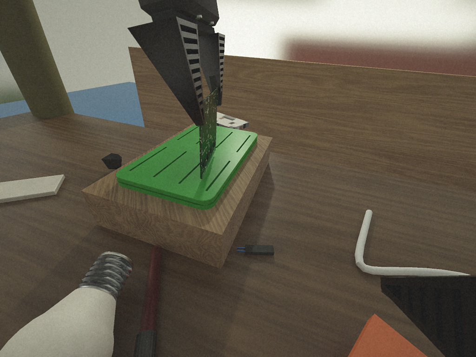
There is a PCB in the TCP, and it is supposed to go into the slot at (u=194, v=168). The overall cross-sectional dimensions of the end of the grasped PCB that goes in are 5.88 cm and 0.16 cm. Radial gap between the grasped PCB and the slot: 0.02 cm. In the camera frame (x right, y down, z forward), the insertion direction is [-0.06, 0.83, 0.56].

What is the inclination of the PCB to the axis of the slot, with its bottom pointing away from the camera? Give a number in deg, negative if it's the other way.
3
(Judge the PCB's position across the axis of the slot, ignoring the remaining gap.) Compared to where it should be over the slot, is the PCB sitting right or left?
right
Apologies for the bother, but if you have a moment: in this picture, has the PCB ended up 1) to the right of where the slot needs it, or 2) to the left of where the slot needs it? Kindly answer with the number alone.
1
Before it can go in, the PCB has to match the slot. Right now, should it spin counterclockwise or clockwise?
clockwise
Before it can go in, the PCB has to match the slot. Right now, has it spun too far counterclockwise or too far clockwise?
counterclockwise
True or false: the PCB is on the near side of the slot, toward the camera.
False
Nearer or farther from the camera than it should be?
farther
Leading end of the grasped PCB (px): [208, 162]
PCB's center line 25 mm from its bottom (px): [209, 141]
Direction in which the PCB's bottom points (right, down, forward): [-0.09, 0.80, 0.59]
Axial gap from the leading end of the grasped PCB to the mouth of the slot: 4 mm
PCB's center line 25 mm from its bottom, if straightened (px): [208, 140]
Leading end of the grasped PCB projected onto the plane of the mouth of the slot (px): [208, 165]
